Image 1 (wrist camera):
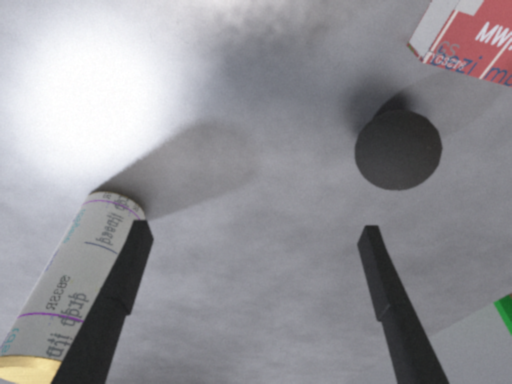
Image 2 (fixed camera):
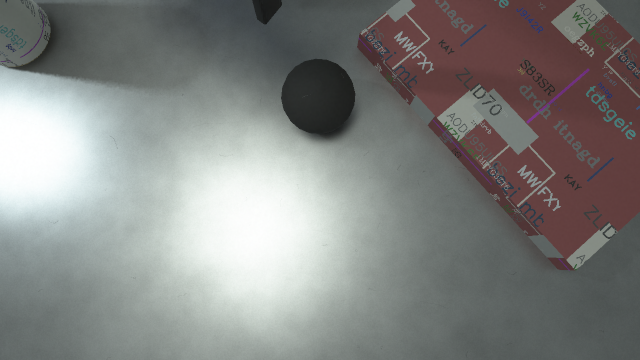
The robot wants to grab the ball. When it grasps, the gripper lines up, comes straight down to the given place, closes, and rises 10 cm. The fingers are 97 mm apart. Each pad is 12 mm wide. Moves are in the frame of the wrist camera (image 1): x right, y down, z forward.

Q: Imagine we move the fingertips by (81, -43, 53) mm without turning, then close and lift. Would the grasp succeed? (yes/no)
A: yes

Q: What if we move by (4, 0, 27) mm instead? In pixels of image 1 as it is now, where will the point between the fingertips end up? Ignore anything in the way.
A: (263, 226)

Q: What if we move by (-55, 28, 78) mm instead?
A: (179, 257)

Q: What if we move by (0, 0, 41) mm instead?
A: (255, 223)

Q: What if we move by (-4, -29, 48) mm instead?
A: (248, 174)
